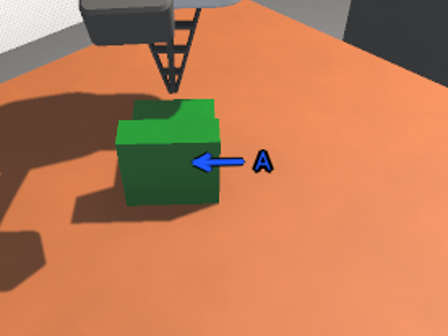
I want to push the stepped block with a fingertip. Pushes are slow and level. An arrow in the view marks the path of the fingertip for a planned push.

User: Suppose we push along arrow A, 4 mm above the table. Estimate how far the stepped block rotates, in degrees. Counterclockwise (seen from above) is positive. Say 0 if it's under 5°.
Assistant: 0
